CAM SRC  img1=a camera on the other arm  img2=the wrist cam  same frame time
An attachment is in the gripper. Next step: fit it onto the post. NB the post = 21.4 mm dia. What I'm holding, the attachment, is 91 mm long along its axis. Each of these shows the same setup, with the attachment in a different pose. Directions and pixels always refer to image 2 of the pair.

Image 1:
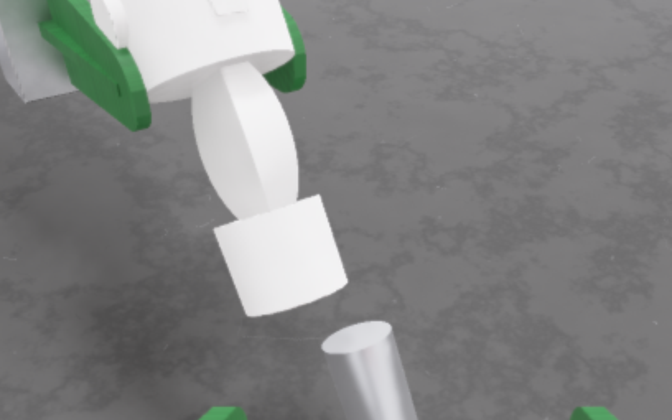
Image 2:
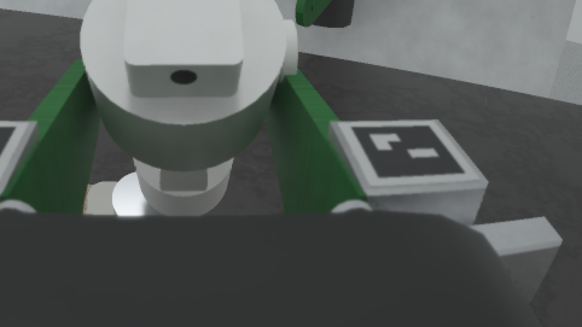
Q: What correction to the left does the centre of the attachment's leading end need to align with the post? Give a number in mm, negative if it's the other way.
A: 13.7
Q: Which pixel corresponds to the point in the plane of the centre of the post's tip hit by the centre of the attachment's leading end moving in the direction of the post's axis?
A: (180, 199)
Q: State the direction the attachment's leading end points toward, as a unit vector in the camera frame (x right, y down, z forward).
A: [0.00, 0.49, 0.87]

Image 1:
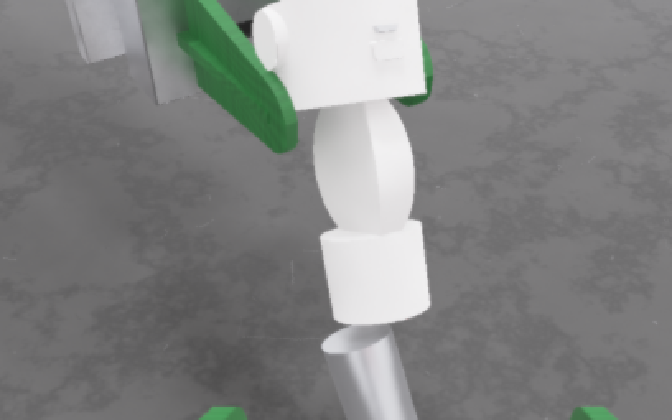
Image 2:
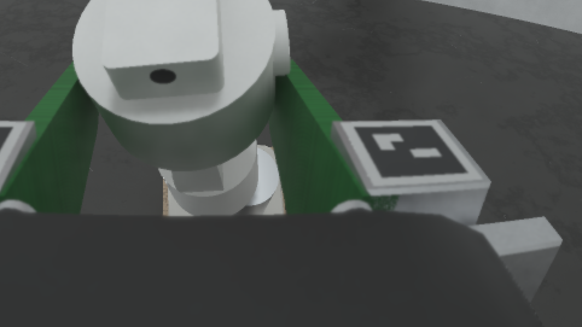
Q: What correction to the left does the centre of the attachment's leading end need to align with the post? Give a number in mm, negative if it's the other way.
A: -10.7
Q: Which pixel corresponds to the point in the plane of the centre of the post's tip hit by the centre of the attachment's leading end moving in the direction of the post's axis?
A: (212, 179)
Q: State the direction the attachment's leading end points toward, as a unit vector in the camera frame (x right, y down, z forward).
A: [0.15, 0.49, 0.86]

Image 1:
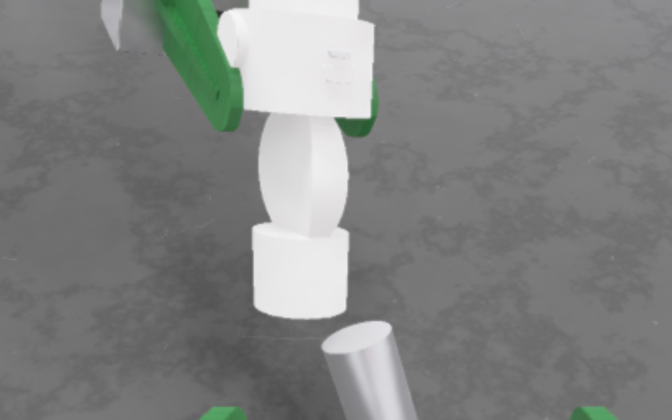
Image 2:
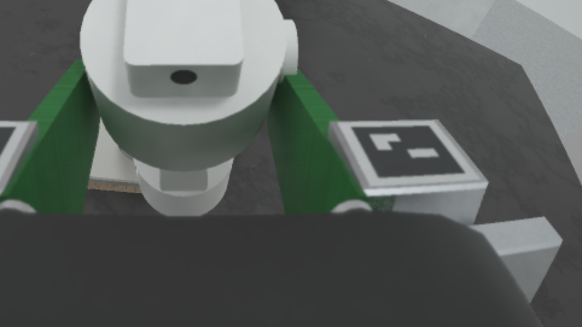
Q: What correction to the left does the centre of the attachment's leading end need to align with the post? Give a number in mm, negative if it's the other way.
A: 1.0
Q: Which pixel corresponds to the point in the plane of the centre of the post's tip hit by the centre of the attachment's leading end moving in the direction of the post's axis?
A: (177, 179)
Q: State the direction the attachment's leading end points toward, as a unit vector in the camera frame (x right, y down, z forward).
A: [0.00, 0.49, 0.87]

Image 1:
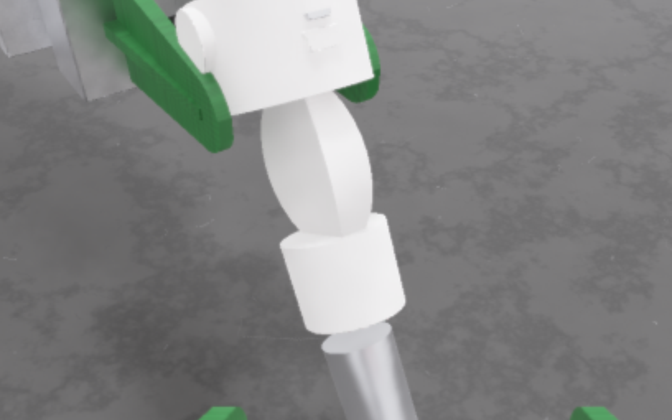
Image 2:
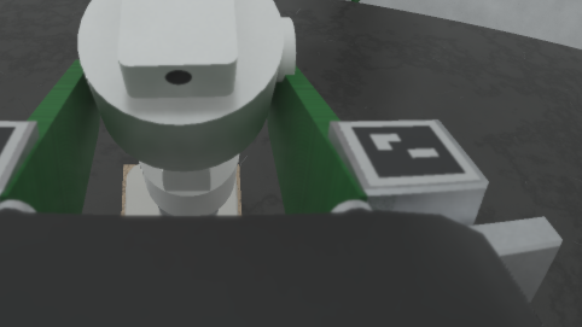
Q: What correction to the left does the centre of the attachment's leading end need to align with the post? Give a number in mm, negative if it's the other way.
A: 0.3
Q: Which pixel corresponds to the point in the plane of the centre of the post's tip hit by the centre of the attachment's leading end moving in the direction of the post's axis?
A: (189, 184)
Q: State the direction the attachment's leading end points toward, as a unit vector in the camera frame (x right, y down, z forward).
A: [0.04, 0.49, 0.87]

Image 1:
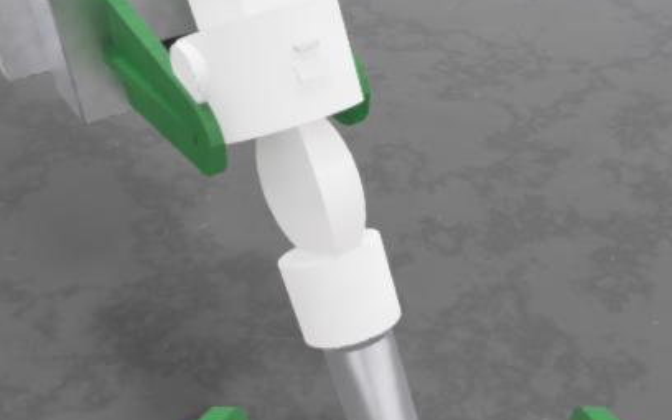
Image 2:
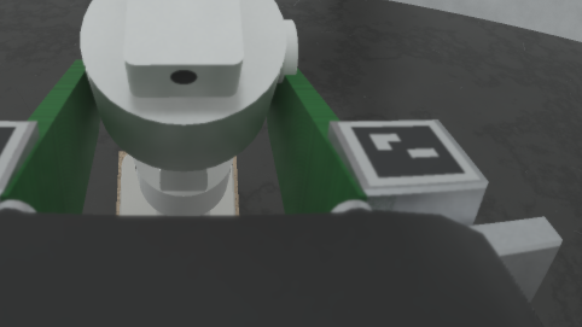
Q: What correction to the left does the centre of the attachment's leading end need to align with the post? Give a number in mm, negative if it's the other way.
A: 0.0
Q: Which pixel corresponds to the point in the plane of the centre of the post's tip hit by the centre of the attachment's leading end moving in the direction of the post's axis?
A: (183, 179)
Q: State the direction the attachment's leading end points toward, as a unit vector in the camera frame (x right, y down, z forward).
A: [0.00, 0.49, 0.87]

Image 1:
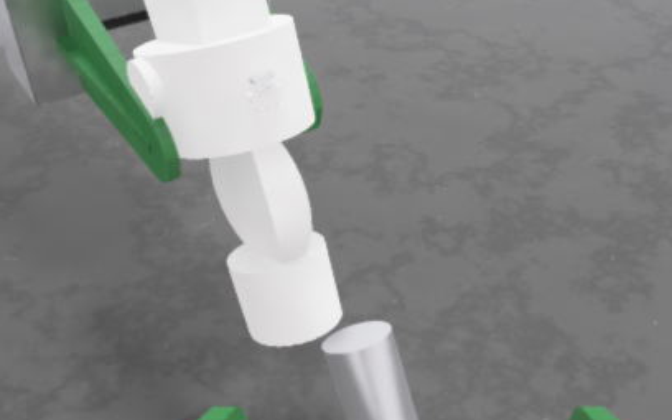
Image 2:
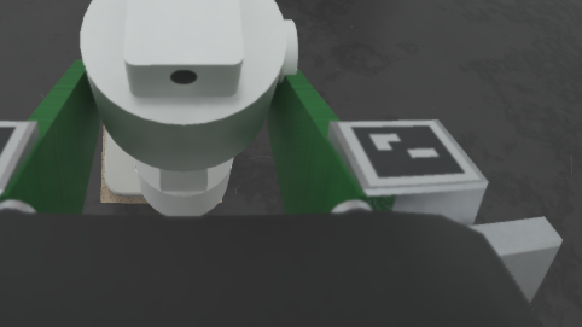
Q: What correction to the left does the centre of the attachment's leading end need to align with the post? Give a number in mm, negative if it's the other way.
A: 7.6
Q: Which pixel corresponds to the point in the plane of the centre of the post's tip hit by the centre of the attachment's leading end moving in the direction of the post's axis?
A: (183, 178)
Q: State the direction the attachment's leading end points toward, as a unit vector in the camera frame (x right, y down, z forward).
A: [0.00, 0.49, 0.87]
